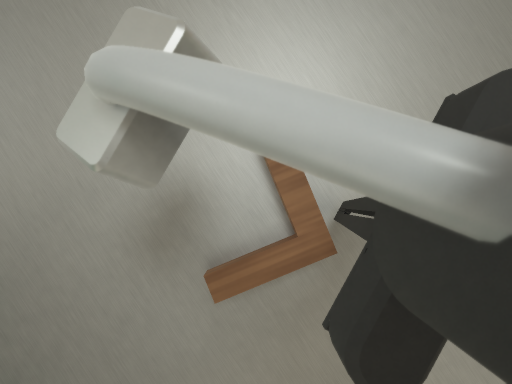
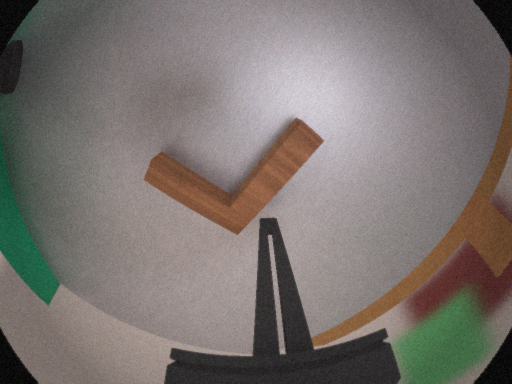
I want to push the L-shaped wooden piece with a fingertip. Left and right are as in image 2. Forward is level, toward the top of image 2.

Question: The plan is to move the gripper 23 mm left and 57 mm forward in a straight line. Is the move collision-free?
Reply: No
